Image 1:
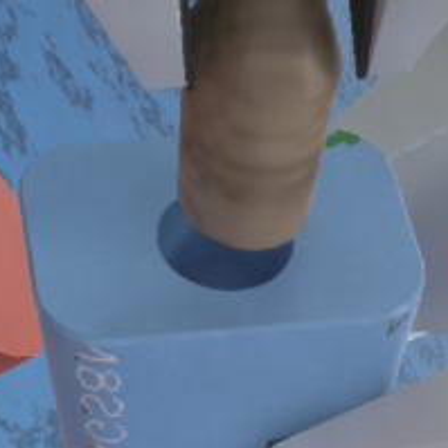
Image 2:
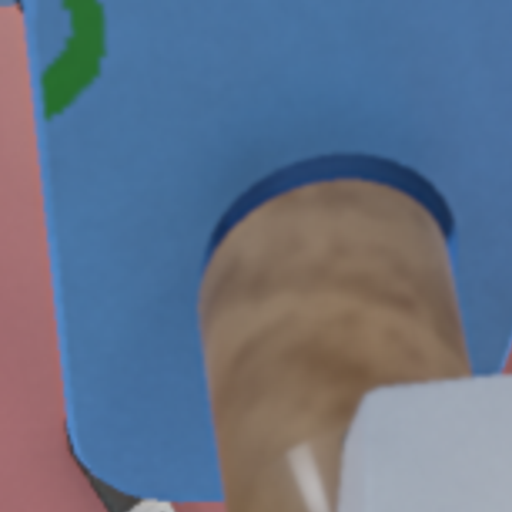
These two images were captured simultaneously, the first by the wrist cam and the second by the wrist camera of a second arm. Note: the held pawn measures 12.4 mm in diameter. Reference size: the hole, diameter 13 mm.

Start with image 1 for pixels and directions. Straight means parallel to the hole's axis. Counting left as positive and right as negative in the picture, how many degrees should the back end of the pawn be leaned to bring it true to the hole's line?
3.8°

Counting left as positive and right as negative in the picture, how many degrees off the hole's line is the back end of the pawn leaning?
-3.8°

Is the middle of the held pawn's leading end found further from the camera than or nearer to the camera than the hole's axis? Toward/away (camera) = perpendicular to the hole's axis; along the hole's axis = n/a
further

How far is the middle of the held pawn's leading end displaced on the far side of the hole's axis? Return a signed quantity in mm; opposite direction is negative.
1.2

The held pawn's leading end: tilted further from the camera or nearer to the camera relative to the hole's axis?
further

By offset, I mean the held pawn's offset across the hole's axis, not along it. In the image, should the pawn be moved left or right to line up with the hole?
Left

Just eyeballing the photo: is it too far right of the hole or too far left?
It's too far right.
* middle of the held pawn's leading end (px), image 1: (243, 200)
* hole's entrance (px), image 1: (225, 237)
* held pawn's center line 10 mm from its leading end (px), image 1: (259, 81)
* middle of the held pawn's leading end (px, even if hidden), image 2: (322, 291)
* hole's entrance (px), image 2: (329, 271)
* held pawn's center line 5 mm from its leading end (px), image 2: (336, 379)
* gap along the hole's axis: 2.8 mm
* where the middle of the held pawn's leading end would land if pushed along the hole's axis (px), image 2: (317, 241)
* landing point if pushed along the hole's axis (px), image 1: (241, 229)

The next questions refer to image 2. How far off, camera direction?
1.9 mm too close to the camera.

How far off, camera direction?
1.9 mm too close to the camera.
